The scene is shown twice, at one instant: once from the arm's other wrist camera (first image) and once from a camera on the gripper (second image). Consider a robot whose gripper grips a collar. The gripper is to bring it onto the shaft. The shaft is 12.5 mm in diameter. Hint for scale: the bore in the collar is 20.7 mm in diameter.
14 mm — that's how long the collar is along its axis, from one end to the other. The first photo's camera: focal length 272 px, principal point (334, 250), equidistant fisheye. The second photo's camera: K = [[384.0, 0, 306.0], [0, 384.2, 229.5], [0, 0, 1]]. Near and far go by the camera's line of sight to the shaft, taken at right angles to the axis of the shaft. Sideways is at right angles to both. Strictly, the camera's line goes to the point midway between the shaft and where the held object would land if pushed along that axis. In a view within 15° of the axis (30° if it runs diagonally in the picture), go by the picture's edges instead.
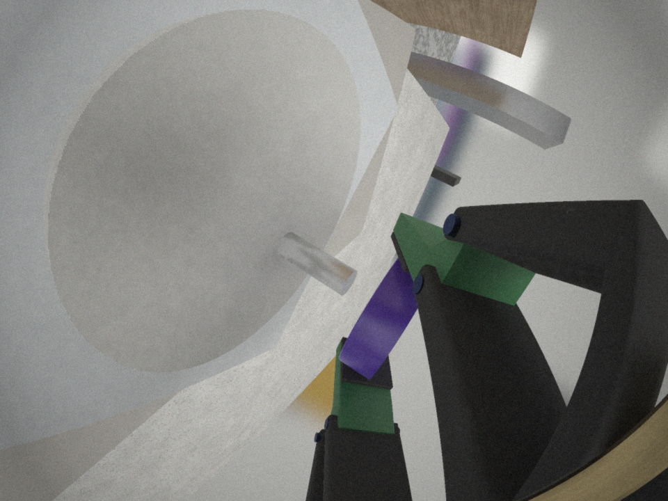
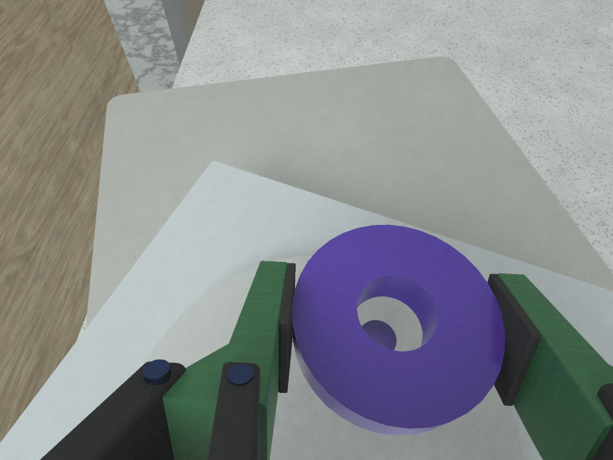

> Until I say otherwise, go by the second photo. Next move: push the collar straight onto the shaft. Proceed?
Yes. It's lined up and straight, so guide it straight on.
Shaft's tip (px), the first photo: (349, 283)
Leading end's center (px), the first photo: (377, 303)
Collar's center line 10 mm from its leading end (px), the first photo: (398, 316)
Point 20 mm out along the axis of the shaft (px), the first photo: (389, 307)
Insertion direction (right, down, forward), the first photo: [-0.81, -0.48, 0.33]
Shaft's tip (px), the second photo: (377, 338)
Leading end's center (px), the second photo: (386, 329)
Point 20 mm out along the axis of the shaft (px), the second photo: (389, 315)
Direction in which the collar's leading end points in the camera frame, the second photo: [-0.02, 0.56, 0.83]
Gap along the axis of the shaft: 14.9 mm
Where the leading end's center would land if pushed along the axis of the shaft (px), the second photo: (377, 345)
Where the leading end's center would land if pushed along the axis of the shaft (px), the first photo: (346, 285)
